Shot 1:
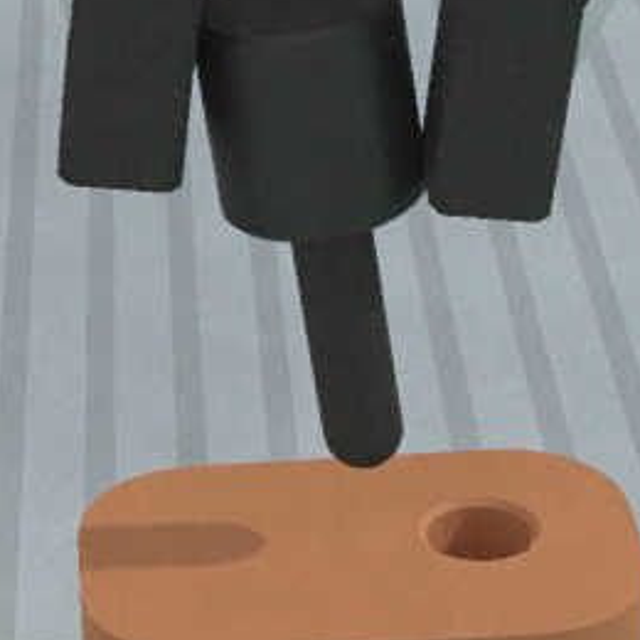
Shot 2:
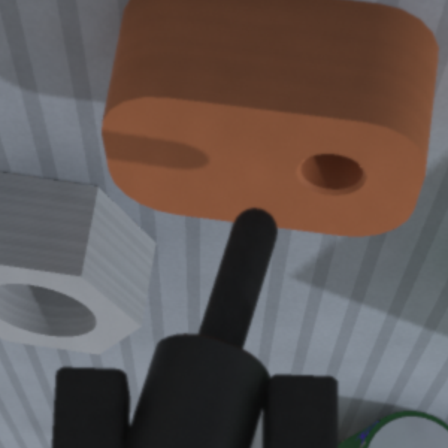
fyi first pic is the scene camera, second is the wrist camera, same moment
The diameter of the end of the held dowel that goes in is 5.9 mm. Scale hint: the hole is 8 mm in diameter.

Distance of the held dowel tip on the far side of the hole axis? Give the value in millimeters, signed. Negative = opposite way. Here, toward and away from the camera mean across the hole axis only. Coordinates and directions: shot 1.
-1.4
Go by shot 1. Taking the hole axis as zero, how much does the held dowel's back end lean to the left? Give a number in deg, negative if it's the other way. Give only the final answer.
8
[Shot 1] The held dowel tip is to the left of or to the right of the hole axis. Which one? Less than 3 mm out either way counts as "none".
left
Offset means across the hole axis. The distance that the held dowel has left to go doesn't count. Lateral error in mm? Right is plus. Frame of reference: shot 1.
-8.2 mm
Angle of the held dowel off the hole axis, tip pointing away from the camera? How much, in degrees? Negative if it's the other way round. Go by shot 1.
0
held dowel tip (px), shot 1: (368, 462)
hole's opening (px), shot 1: (479, 528)
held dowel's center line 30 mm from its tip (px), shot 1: (307, 87)
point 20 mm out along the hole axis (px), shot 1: (483, 288)
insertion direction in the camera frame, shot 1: [0.01, 0.90, 0.44]
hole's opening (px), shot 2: (331, 175)
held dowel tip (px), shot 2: (260, 212)
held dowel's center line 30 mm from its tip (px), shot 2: (194, 424)
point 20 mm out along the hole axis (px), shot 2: (312, 317)
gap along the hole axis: 6.3 mm
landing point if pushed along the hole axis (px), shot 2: (267, 168)
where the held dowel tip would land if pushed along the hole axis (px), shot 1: (368, 537)
